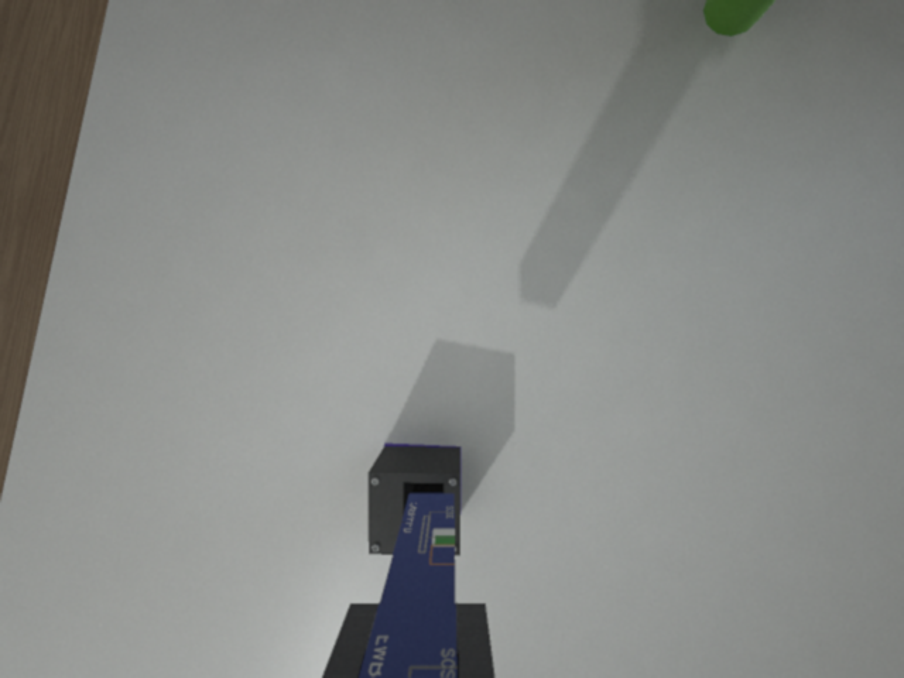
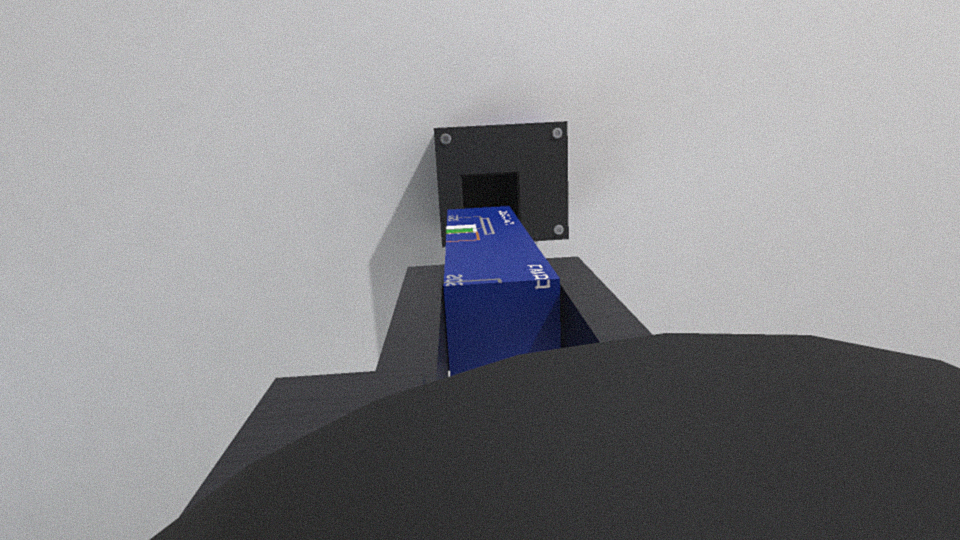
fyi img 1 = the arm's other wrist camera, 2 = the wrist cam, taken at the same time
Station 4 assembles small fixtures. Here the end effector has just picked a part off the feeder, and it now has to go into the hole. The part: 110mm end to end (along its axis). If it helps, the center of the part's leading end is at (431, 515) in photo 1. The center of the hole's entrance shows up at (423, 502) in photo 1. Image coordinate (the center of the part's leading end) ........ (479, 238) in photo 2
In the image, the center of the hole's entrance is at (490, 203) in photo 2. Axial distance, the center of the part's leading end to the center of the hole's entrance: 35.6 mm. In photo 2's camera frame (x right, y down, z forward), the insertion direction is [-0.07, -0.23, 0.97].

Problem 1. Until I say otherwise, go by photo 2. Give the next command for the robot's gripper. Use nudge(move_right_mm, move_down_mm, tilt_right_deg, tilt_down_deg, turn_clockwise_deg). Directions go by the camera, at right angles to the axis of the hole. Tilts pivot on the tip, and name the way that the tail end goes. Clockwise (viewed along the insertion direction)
nudge(7.9, -11.6, 1, -2, 0)

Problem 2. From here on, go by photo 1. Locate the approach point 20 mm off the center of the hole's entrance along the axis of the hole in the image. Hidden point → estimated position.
(420, 519)

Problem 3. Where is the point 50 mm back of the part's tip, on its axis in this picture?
(425, 573)

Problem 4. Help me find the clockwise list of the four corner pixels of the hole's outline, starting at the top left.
(403, 483), (443, 483), (443, 522), (404, 522)

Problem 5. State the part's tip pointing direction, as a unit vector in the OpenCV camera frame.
[0.00, 0.00, 1.00]

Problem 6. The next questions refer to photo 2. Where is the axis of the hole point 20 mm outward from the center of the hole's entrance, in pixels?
(494, 207)

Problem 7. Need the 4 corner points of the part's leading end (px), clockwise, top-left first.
(447, 209), (509, 206), (511, 265), (451, 269)

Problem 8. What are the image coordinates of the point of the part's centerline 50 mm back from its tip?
(487, 268)

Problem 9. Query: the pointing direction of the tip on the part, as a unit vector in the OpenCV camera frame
[-0.05, -0.27, 0.96]

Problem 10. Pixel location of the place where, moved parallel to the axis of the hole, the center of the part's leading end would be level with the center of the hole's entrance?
(475, 226)

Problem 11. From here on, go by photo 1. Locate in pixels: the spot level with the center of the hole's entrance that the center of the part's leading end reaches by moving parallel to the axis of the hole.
(435, 487)
